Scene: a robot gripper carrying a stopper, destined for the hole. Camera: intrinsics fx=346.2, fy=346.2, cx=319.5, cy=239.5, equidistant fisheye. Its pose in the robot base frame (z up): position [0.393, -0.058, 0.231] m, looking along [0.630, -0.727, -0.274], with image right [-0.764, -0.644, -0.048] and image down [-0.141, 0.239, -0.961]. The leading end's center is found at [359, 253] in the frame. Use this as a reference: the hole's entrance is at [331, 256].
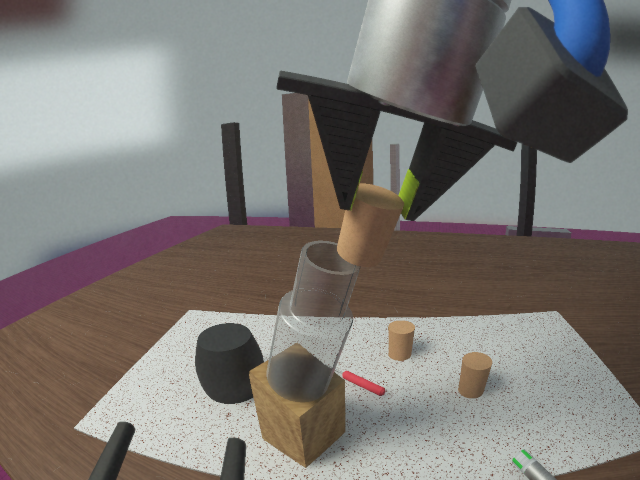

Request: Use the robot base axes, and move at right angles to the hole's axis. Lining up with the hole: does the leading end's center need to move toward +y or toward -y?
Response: +y
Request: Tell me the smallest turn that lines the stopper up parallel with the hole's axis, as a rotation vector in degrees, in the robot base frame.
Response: [2, 2, 1]
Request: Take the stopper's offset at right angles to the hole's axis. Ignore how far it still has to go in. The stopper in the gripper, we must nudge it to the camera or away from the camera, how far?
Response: To the camera, 8.4 mm.
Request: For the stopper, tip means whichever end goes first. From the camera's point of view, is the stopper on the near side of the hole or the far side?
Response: The far side.
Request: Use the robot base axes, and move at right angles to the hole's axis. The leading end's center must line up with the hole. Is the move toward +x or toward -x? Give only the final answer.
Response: +x
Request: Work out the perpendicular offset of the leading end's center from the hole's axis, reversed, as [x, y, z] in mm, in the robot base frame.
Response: [7.9, 14.3, 2.8]
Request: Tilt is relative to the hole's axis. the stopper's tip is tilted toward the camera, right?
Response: no
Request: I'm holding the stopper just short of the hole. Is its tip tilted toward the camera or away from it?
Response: Away from the camera.
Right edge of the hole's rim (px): [356, 263]
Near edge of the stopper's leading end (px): [356, 265]
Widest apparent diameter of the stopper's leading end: 46 px
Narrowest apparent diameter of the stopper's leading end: 24 px
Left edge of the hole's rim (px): [306, 249]
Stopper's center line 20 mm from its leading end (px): [368, 223]
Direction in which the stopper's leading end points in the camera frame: [-0.21, 0.83, 0.52]
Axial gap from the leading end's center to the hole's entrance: 2.6 mm
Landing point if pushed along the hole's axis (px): [358, 256]
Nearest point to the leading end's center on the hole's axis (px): [332, 252]
